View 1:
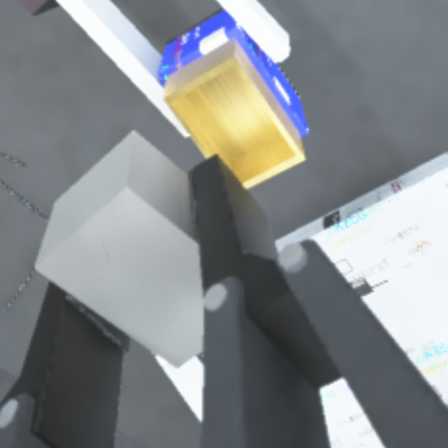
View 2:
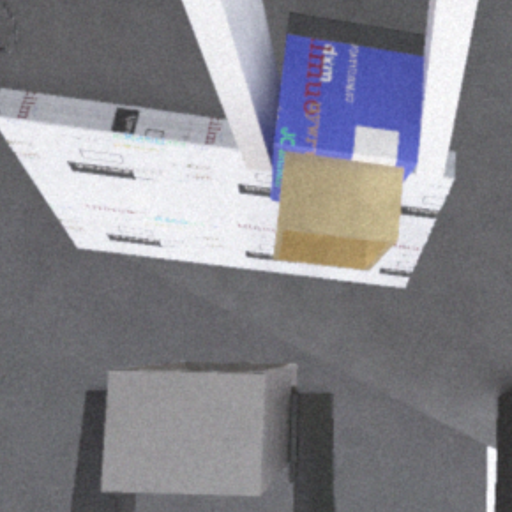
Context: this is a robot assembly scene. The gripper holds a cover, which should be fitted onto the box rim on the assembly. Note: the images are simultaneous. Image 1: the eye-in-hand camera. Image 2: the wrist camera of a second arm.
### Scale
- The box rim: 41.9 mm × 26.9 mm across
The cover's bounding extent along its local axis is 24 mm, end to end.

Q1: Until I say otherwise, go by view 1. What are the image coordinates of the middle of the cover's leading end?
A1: (156, 216)
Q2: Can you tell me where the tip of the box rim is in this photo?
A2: (234, 129)
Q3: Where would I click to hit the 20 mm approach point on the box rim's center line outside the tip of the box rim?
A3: (235, 165)
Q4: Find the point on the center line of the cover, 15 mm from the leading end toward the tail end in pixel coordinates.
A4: (155, 257)
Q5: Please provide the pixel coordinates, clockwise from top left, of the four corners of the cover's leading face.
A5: (55, 201), (133, 129), (255, 231), (176, 292)
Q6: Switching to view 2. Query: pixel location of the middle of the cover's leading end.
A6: (216, 366)
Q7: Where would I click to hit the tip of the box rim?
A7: (328, 251)
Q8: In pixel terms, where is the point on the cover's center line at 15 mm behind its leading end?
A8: (213, 432)
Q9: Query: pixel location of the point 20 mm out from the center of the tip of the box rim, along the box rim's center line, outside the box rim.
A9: (320, 332)
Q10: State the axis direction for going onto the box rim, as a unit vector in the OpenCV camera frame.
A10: [0.09, -0.98, 0.19]
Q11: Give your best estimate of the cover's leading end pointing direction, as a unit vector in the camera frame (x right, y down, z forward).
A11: [0.02, -0.99, 0.11]
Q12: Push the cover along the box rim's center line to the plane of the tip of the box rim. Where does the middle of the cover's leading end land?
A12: (232, 237)
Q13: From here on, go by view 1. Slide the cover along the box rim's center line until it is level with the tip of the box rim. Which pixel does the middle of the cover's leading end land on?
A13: (168, 154)
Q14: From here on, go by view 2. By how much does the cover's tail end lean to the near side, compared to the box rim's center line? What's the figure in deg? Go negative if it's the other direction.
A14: -4
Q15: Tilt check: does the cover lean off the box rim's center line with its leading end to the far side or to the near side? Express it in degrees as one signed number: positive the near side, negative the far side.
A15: +4
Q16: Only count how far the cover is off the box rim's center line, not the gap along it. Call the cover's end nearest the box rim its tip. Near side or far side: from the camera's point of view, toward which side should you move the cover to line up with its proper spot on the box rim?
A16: Far side
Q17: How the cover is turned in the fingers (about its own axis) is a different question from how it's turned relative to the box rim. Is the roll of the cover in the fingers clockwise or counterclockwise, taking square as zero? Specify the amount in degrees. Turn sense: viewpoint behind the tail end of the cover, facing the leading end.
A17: counterclockwise, 9°
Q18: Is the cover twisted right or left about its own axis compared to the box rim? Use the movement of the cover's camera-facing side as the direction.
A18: left
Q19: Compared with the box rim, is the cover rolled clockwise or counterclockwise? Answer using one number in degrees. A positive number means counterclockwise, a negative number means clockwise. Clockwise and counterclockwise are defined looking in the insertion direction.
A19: +11
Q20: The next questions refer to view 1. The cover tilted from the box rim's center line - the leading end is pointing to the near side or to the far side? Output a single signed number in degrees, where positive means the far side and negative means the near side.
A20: 0
